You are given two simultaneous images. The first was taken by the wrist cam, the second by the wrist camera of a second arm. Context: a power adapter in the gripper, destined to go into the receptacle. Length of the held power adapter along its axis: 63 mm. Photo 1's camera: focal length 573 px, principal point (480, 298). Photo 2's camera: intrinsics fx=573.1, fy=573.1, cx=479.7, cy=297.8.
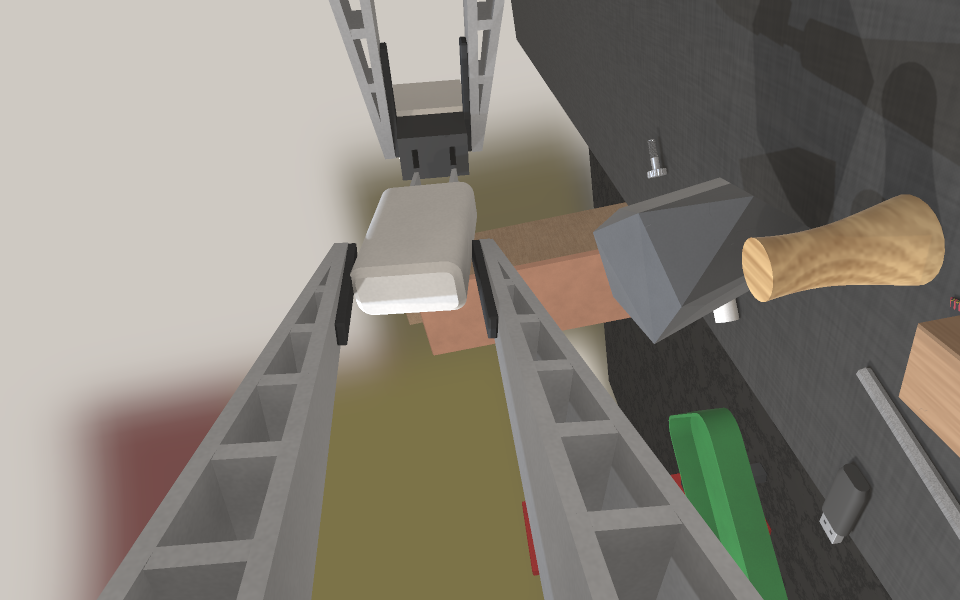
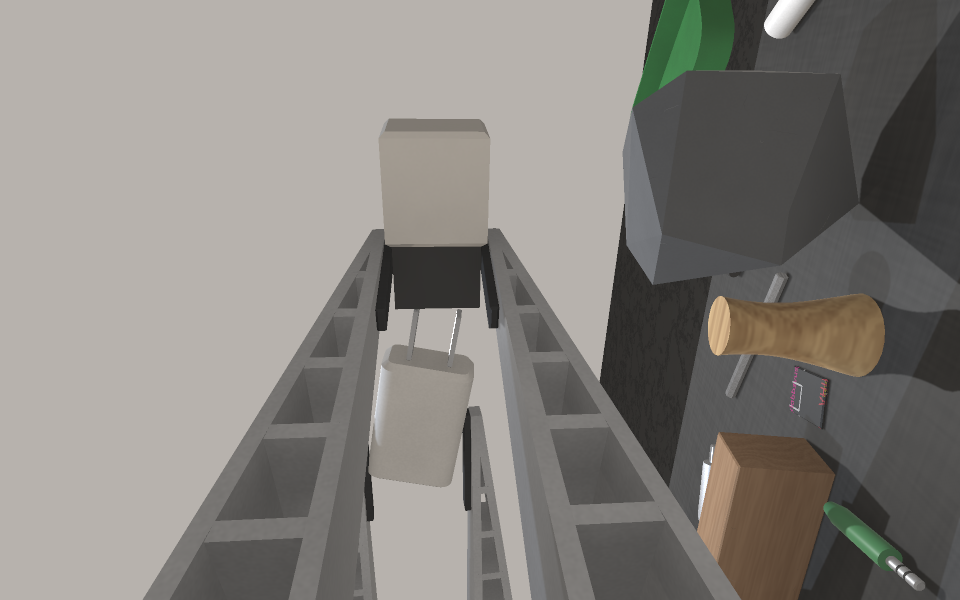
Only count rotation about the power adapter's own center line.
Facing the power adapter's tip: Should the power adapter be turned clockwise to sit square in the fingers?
no
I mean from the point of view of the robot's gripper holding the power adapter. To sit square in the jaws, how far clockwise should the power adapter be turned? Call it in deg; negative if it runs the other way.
+10
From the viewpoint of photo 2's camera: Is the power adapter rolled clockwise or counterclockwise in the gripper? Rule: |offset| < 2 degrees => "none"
clockwise
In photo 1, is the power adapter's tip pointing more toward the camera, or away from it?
away
